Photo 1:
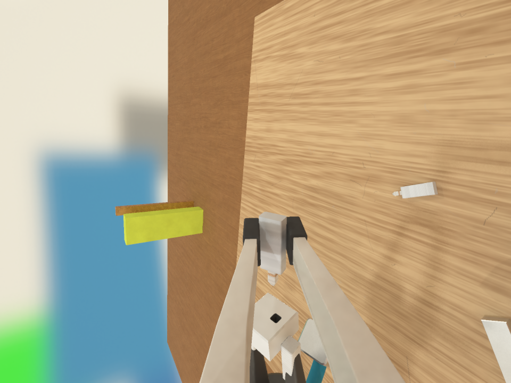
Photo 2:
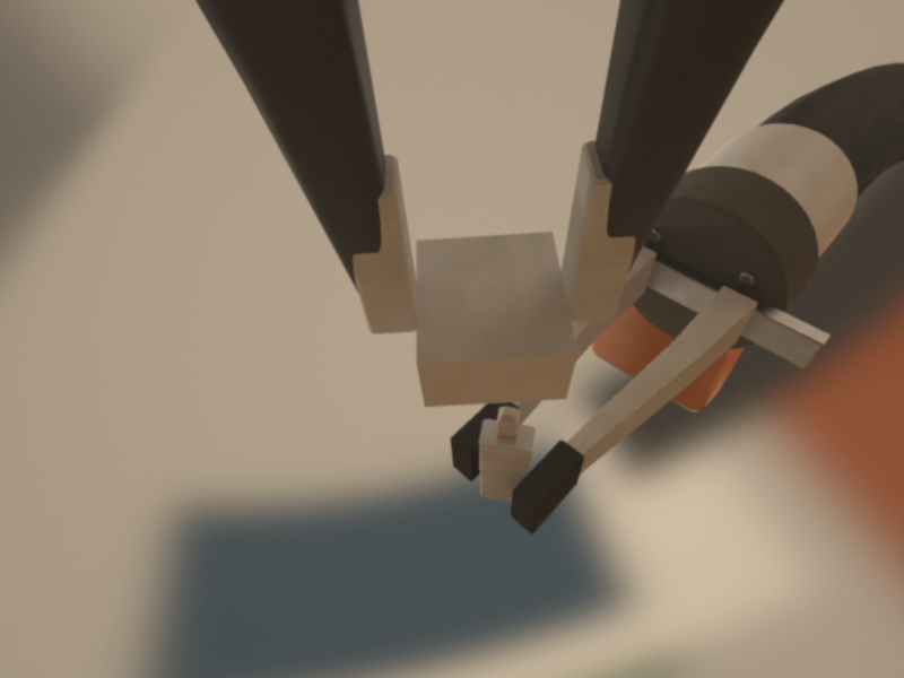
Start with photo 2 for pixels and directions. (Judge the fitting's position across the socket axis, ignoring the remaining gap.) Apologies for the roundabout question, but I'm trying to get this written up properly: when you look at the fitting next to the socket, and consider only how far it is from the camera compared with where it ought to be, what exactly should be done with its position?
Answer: Move it farther from the camera
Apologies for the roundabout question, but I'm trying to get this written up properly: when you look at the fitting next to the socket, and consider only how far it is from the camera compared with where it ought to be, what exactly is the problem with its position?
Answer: It's too close to the camera
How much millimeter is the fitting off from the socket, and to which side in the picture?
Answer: 1 mm to the left
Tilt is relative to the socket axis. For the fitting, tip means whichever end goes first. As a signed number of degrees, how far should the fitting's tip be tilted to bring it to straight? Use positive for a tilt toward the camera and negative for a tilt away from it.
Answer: +5°
